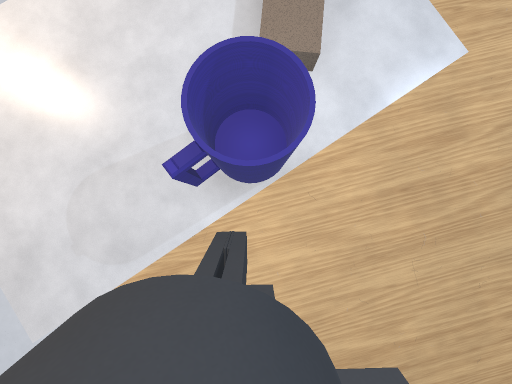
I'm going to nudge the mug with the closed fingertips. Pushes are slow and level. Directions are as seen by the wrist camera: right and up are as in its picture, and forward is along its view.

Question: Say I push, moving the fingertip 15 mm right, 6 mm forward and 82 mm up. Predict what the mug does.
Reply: It slides, and turns counterclockwise by about 10° (seen from above).

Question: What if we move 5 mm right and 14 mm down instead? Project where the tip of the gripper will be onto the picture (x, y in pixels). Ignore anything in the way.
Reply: [240, 267]

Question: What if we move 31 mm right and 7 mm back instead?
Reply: [278, 249]

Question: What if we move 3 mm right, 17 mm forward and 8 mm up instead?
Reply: [239, 230]

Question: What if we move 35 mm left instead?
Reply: [181, 246]
